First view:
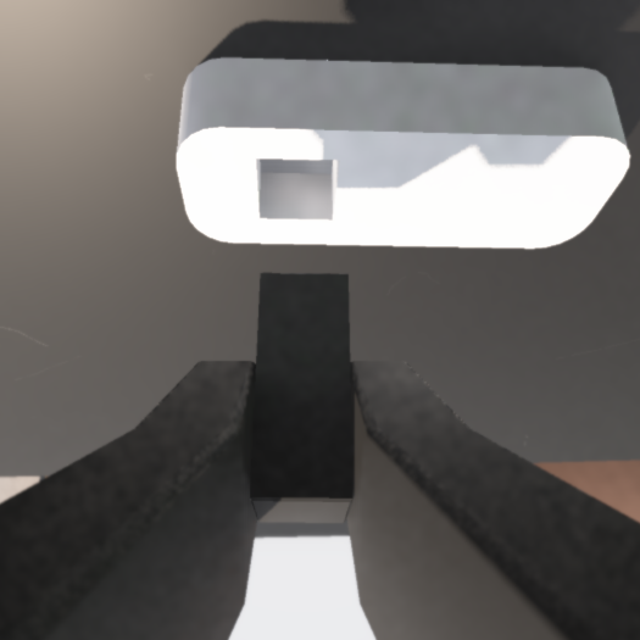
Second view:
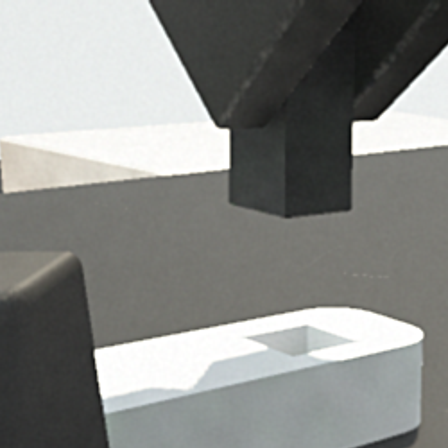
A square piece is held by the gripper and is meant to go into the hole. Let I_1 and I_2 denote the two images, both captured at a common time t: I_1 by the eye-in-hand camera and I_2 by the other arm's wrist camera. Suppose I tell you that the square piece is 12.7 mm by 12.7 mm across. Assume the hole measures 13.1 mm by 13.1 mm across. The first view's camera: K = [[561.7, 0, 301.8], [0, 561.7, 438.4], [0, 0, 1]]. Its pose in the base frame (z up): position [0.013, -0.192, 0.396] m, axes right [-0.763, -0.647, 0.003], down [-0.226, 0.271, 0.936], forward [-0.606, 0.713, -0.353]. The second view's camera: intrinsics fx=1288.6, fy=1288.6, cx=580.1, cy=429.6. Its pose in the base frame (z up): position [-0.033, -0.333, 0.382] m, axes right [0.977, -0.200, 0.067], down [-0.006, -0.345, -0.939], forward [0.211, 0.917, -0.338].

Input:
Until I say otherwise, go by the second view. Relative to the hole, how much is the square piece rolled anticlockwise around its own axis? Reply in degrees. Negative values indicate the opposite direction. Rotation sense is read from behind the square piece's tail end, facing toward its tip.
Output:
1.8
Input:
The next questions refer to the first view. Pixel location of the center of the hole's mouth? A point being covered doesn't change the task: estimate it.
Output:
[296, 191]
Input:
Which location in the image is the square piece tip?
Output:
[304, 297]
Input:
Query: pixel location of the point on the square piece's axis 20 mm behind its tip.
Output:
[302, 416]
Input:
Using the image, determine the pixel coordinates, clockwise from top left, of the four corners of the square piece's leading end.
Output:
[260, 271], [348, 271], [342, 320], [265, 319]
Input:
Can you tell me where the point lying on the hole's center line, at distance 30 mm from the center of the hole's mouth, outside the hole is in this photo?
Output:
[296, 350]
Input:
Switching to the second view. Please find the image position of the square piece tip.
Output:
[290, 208]
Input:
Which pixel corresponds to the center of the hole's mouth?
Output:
[300, 339]
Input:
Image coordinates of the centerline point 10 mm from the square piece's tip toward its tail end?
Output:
[291, 140]
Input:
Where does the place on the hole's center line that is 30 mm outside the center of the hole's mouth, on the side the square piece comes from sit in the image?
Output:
[299, 143]
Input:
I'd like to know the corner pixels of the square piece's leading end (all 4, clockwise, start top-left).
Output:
[228, 205], [295, 198], [351, 212], [285, 219]
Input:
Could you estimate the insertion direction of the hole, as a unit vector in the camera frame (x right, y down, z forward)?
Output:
[-0.07, 0.94, 0.34]
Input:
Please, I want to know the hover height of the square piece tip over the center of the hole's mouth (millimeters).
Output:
20.3
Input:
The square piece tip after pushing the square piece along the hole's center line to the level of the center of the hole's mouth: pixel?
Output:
[291, 339]
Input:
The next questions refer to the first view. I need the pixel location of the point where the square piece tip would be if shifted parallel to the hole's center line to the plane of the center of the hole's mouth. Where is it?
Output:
[303, 194]
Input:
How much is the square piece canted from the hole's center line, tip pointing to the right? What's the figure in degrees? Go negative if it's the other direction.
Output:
0.9
